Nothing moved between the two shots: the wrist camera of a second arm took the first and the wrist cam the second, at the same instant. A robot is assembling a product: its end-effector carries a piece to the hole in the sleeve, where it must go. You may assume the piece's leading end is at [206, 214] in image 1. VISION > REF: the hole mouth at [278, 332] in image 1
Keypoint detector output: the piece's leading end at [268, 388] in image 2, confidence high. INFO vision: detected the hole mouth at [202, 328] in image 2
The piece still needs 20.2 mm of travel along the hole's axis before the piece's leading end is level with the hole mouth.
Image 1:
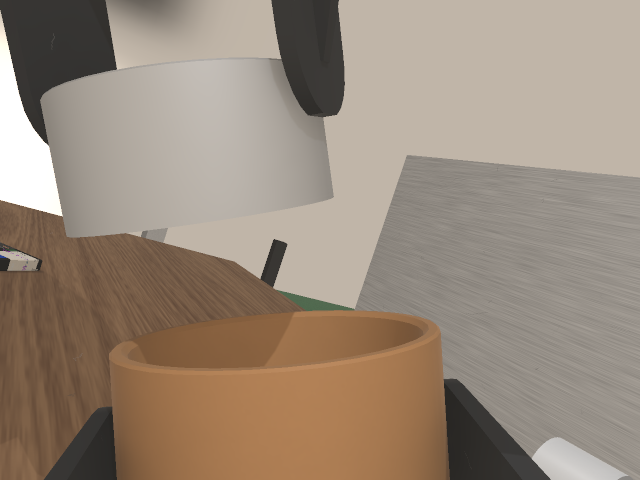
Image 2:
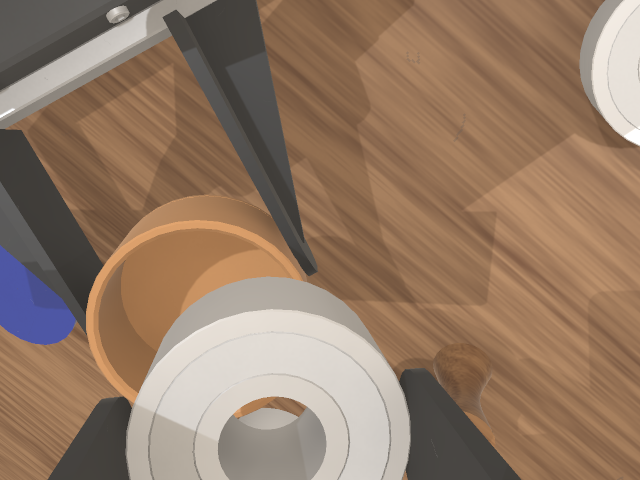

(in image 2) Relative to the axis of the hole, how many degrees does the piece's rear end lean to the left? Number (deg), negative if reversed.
0
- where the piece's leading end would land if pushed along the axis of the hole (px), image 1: [213, 328]
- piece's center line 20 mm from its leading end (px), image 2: [272, 441]

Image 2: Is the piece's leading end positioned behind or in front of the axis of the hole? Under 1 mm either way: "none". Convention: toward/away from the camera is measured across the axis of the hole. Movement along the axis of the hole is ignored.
behind

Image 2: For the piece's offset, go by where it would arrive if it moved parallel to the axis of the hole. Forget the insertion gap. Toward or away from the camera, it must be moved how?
Toward the camera
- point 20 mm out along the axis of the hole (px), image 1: [270, 208]

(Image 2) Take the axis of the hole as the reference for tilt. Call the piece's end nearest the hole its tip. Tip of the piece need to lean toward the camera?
Yes

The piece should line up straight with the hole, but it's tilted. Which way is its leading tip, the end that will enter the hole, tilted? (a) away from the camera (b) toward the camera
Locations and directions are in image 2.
a
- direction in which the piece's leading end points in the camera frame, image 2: [-0.12, -0.17, 0.98]
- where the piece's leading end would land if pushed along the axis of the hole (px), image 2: [267, 340]

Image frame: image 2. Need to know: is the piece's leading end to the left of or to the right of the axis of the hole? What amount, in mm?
right, 15.2 mm

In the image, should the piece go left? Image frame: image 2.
Yes

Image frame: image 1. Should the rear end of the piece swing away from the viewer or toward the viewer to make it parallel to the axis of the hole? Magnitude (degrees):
away, 6°

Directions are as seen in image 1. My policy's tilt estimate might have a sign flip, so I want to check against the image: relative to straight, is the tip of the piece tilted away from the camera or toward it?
The tip is tilted away from the camera.
